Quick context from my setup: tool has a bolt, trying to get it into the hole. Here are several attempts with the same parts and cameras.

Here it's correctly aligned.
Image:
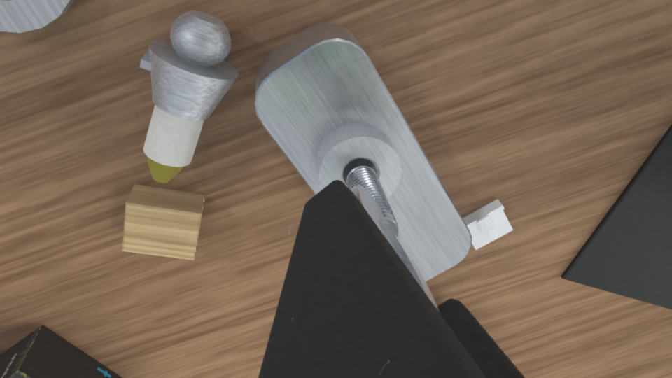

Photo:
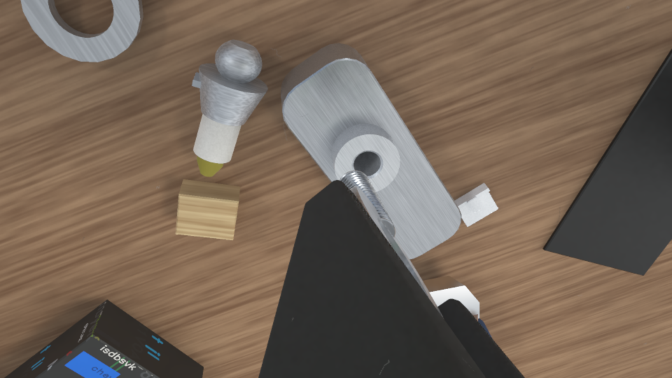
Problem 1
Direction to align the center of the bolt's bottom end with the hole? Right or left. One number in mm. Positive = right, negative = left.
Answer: +6.9
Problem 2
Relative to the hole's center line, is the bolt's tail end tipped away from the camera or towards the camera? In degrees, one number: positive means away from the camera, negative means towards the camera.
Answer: -1
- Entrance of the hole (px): (367, 165)
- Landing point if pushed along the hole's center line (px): (337, 133)
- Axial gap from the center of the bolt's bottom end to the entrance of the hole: 40.5 mm
